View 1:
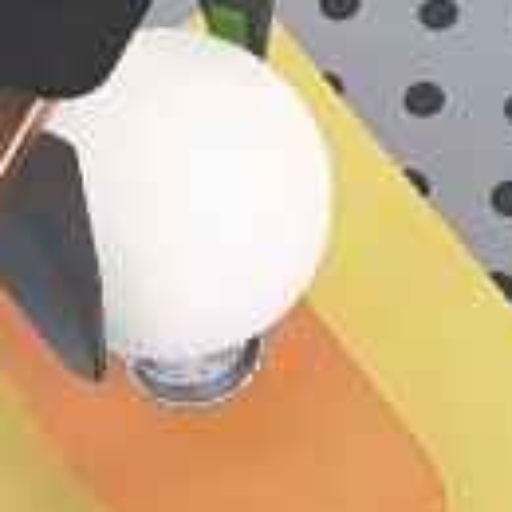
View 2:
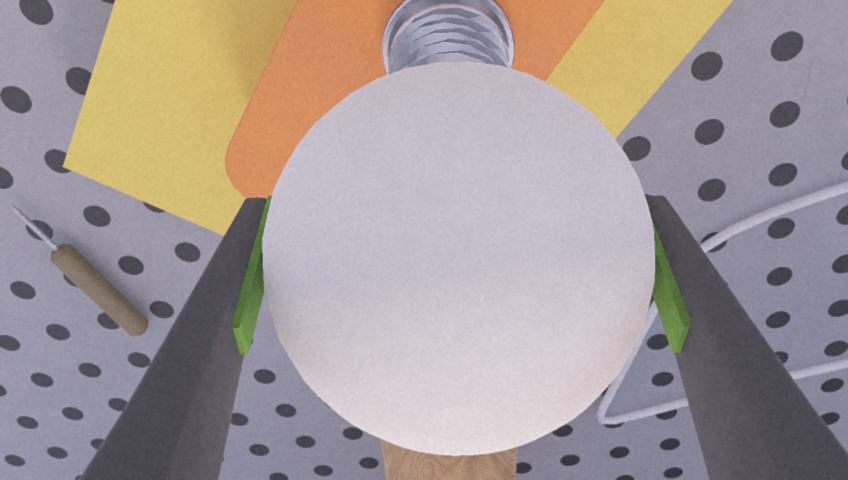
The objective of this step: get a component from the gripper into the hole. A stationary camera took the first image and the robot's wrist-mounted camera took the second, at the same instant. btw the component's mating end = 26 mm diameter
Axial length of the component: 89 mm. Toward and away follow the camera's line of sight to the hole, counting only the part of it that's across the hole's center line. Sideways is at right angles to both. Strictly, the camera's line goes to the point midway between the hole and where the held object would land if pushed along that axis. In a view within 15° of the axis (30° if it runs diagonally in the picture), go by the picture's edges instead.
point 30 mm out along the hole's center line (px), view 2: (451, 117)

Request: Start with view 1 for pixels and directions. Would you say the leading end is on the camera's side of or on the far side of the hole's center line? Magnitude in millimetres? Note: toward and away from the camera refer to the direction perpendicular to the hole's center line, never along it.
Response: 1 mm to the far side

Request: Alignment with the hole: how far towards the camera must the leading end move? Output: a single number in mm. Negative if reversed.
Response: 1
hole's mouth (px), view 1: (193, 338)
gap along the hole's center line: 4 mm

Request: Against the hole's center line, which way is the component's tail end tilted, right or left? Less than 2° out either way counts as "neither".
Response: right

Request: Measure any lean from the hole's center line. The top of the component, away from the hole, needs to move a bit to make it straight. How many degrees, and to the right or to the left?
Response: 5° to the left
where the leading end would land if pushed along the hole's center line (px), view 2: (448, 49)
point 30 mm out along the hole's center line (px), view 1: (166, 270)
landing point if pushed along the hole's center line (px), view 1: (188, 336)
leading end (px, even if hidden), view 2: (448, 56)
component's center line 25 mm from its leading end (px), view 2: (451, 124)
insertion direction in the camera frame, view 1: [0.00, 0.39, 0.92]
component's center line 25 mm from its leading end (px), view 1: (177, 276)

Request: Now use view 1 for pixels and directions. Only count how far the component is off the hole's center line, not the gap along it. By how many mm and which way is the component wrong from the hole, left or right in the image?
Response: 1 mm left

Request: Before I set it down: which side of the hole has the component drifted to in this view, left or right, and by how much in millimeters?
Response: Left, 1 millimeter
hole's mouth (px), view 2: (448, 54)

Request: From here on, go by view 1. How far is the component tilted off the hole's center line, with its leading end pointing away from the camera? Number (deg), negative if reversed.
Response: 5
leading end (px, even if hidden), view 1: (184, 327)
